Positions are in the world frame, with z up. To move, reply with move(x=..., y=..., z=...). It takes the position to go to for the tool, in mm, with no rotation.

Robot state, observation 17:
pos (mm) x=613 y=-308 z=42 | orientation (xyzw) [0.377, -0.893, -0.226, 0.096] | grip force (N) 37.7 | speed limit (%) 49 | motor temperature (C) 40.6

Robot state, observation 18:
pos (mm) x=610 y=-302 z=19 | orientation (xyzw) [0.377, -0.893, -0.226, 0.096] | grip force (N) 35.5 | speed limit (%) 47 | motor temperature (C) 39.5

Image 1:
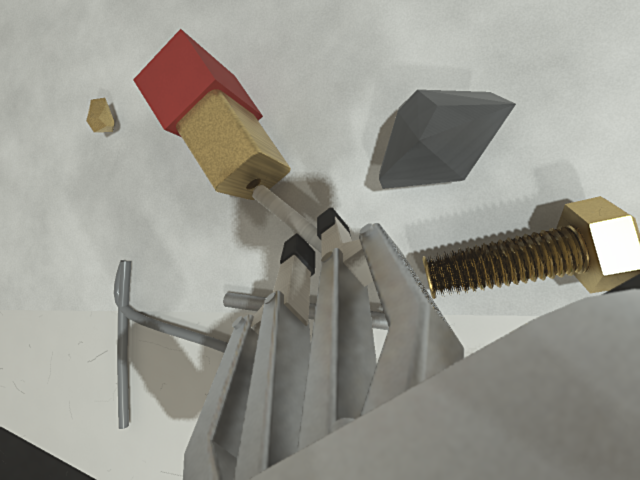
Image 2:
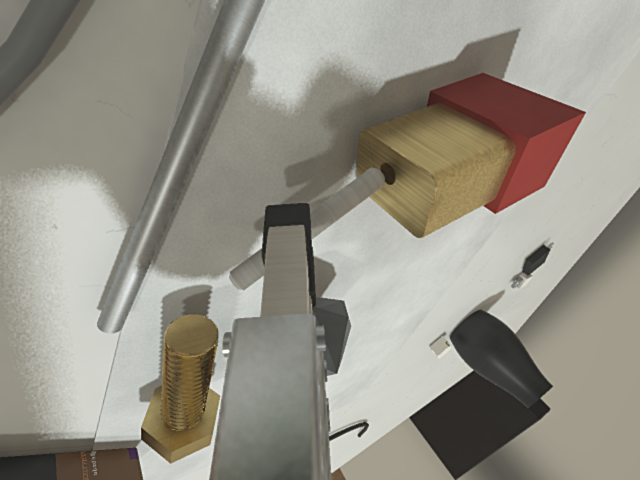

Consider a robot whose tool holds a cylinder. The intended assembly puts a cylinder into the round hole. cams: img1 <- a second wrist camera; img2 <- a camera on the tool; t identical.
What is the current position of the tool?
x=610 y=-302 z=19
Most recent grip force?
35.5 N
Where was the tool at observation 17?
x=613 y=-308 z=42
